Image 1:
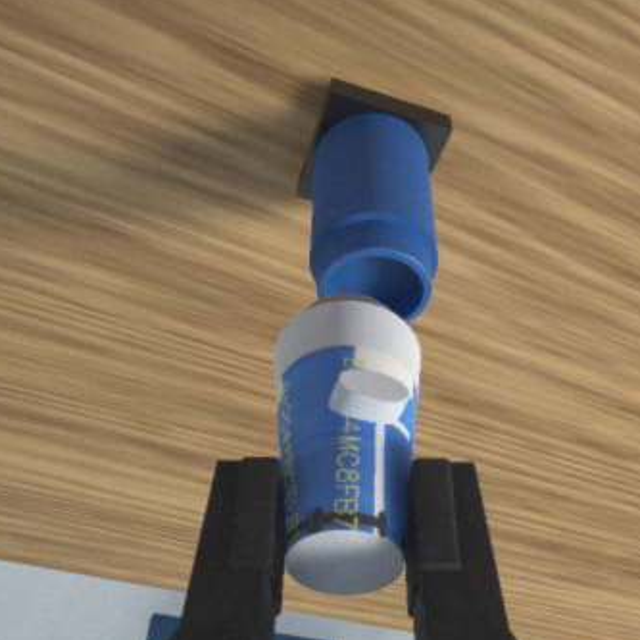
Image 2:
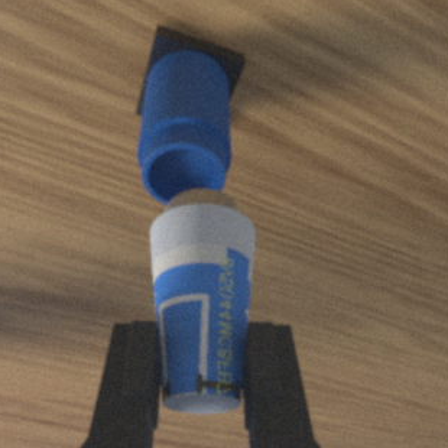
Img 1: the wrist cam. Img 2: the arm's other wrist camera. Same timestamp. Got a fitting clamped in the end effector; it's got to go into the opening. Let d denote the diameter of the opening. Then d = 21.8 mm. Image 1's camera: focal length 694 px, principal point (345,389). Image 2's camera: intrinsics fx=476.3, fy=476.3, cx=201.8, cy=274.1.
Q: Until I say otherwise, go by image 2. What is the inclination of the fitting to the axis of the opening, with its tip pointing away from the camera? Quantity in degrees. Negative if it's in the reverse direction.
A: -8
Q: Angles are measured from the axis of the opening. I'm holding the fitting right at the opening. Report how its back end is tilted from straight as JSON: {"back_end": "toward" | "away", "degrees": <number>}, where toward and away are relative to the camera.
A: {"back_end": "away", "degrees": 8}
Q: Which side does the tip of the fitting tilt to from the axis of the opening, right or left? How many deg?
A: 0 degrees
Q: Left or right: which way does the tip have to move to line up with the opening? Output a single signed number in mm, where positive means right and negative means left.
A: -5.9
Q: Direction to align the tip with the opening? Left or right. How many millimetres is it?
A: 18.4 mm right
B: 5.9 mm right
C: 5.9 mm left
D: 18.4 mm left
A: C
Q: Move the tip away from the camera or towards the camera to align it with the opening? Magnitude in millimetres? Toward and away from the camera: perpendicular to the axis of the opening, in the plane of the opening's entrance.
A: 1.0 mm towards
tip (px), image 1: (347,332)
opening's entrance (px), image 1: (374,293)
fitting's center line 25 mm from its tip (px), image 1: (346,419)
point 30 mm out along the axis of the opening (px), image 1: (377,402)
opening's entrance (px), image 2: (183,178)
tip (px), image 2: (202,211)
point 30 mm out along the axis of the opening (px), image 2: (180,254)
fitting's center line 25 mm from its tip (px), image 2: (202,288)
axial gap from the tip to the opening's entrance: 12.7 mm
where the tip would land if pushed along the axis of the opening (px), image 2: (203,181)
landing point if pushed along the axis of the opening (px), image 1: (347,289)
